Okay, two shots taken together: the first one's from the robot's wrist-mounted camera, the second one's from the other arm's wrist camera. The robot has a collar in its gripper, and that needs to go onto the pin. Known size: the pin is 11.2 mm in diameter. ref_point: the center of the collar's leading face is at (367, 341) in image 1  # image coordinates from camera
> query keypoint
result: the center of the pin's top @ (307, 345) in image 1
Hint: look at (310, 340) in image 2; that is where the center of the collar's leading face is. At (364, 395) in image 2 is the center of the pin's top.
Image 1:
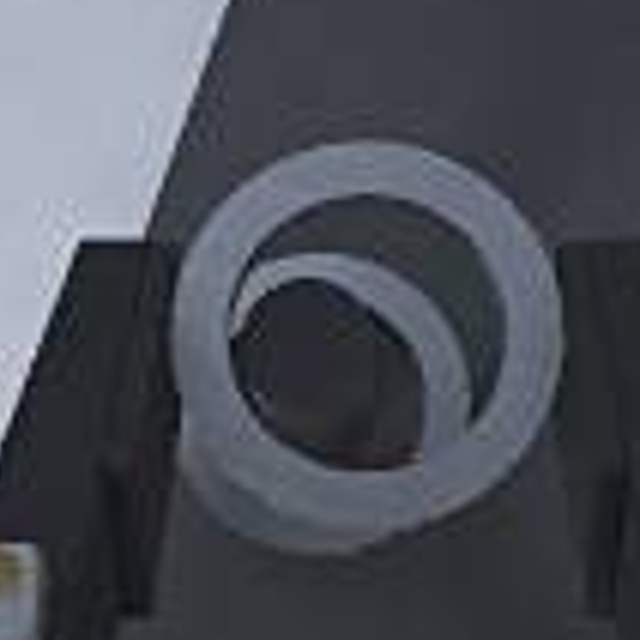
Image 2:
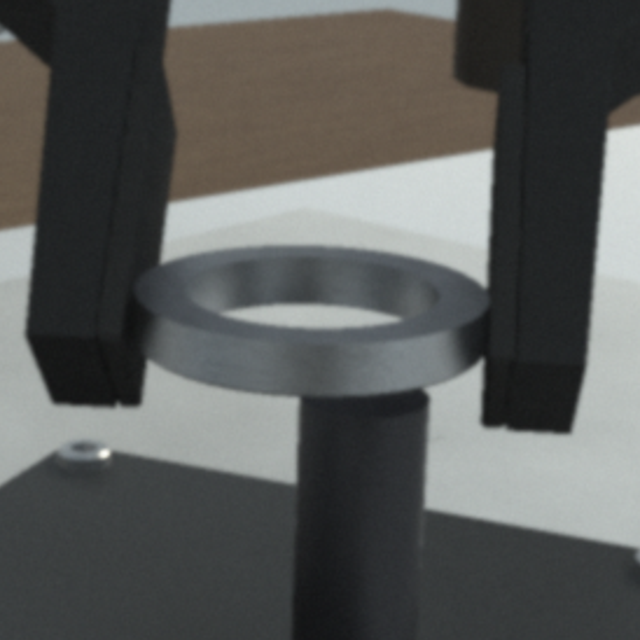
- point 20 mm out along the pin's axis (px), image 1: (298, 295)
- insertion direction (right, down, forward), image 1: [0.00, 0.22, 0.97]
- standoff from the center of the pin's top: 4.5 mm
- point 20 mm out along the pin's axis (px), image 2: (374, 163)
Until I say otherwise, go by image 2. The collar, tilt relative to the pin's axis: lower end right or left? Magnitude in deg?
0 deg
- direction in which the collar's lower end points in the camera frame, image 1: [0.00, 0.22, 0.97]
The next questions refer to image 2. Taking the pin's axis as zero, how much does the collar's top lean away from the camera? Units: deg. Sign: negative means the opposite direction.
0
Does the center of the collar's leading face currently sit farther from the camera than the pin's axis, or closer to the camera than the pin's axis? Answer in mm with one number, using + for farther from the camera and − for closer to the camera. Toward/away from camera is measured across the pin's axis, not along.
0.7
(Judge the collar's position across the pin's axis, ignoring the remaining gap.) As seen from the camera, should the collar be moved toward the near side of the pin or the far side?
near
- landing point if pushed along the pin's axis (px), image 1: (367, 351)
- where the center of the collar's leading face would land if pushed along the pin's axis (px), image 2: (309, 390)
